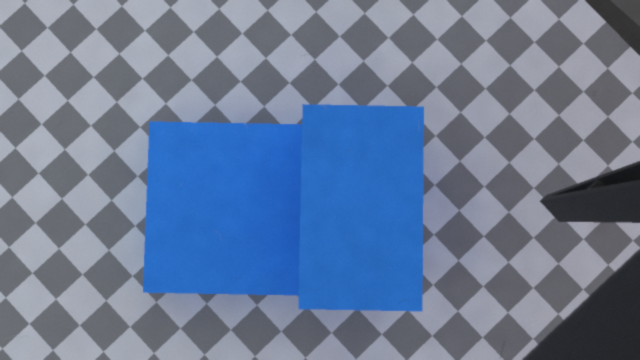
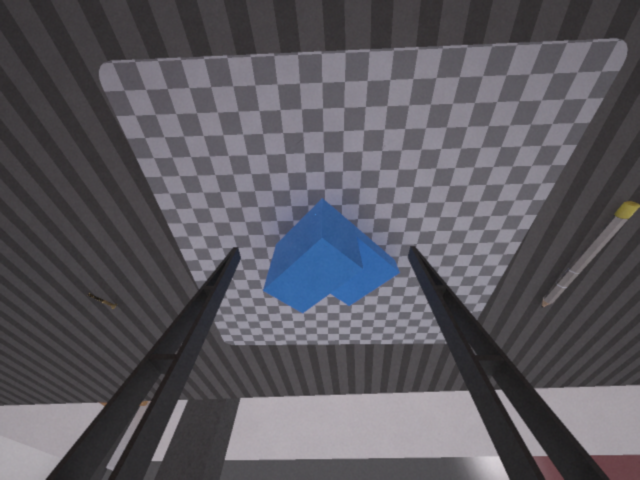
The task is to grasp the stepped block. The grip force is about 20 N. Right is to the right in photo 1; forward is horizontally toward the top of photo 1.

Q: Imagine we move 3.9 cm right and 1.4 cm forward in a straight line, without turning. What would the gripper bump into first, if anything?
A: Nothing
